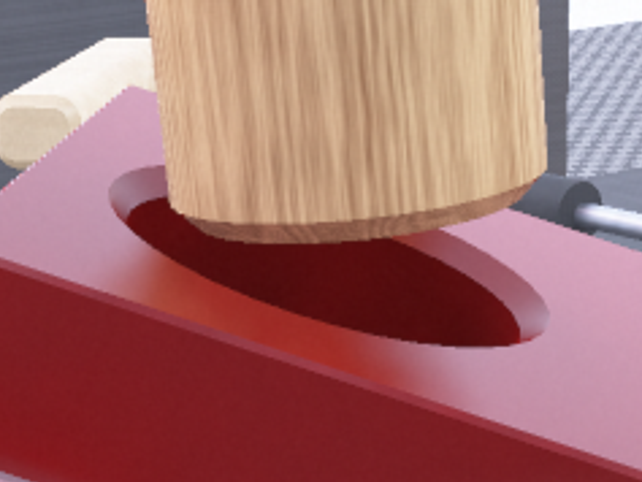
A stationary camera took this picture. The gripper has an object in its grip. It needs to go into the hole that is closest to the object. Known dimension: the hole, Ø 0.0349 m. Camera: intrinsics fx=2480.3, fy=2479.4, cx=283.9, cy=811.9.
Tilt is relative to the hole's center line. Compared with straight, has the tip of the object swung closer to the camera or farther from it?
closer
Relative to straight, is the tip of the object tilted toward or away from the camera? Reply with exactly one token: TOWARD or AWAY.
TOWARD
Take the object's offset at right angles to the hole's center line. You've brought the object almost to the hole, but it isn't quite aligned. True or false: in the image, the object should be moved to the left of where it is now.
True
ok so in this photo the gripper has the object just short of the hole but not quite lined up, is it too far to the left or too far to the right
too far to the right
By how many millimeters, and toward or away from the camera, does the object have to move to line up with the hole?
2.8 mm away from the camera.
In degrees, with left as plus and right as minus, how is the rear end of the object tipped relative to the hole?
+22°
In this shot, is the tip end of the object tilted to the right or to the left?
It's tilted to the right.
